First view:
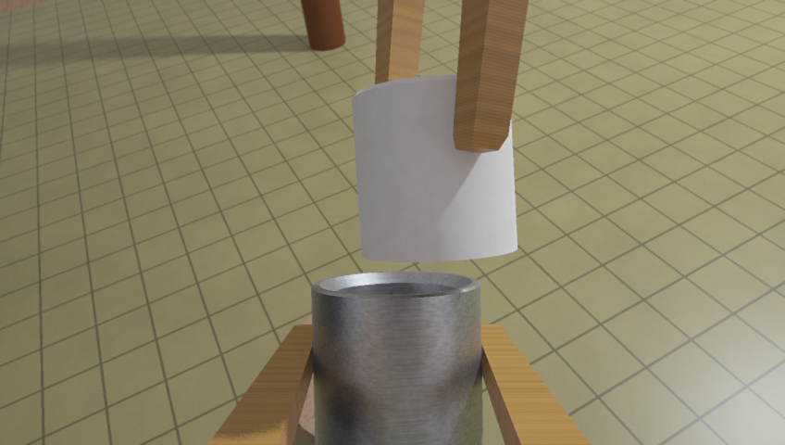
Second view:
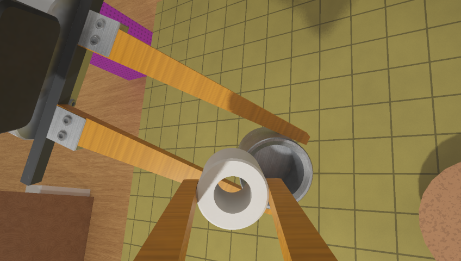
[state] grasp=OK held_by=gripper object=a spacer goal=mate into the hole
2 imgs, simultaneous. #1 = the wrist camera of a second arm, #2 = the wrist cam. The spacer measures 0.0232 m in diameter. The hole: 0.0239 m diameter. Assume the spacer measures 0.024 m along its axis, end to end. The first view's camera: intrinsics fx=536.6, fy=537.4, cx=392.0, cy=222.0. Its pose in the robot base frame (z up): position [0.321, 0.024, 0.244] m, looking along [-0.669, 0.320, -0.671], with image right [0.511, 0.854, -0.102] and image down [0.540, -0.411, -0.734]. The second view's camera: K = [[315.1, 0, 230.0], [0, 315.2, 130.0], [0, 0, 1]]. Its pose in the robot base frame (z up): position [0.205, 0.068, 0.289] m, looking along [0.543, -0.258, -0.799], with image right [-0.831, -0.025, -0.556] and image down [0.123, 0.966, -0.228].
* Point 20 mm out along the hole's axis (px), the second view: (284,189)
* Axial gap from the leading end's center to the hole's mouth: 6.9 mm
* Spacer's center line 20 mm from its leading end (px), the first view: (430,117)
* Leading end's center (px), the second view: (231,177)

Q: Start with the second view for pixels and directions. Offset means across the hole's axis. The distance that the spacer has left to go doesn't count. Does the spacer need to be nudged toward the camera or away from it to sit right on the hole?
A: Away from it

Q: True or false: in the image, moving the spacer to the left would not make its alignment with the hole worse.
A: False
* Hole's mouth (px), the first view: (395,281)
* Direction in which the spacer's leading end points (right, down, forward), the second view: [0.00, -0.09, 1.00]

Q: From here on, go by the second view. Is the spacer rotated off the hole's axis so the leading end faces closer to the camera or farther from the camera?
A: Farther
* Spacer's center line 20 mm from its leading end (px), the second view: (232,191)
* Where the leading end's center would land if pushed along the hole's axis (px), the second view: (231,172)
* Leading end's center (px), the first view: (438,251)
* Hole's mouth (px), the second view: (276,174)
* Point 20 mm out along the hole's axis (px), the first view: (393,171)
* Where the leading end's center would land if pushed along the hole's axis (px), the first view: (439,297)

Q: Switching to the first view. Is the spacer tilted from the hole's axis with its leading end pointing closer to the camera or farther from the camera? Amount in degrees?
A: Farther, 1°
